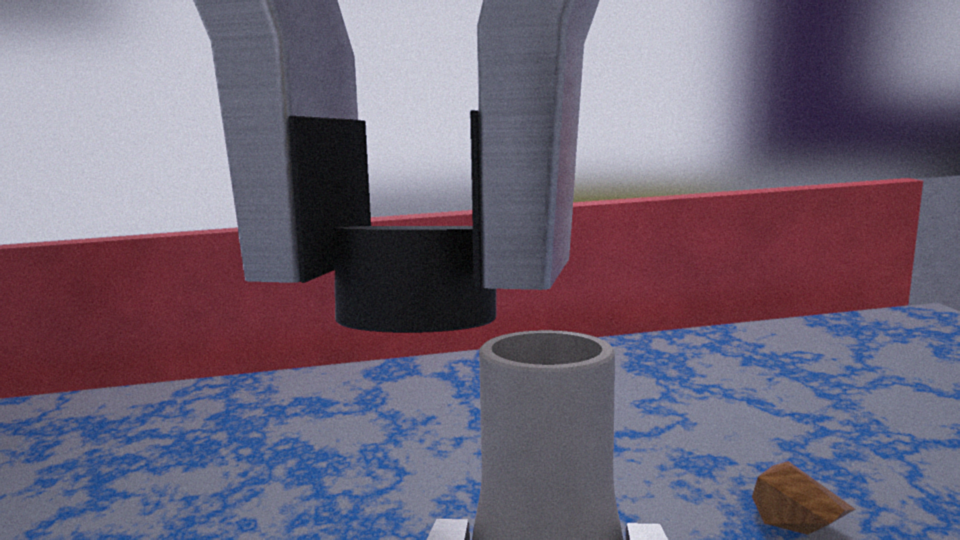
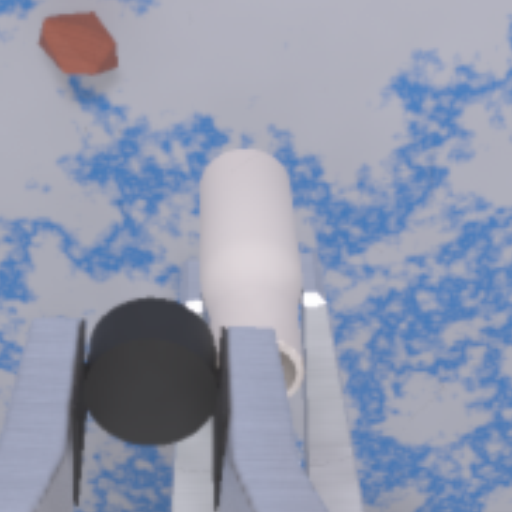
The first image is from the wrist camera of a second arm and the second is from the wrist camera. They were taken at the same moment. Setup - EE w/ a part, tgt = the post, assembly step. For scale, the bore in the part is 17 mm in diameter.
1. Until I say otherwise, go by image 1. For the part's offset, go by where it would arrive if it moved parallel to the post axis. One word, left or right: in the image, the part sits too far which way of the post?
left

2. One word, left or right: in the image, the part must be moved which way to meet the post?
right

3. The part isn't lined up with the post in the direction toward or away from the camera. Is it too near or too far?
Too far

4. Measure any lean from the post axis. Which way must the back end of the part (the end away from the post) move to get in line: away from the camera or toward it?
Toward it

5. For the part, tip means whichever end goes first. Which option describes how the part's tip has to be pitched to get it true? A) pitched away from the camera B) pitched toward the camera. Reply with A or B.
A

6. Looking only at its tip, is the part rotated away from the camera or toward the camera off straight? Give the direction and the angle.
Toward the camera, 5°
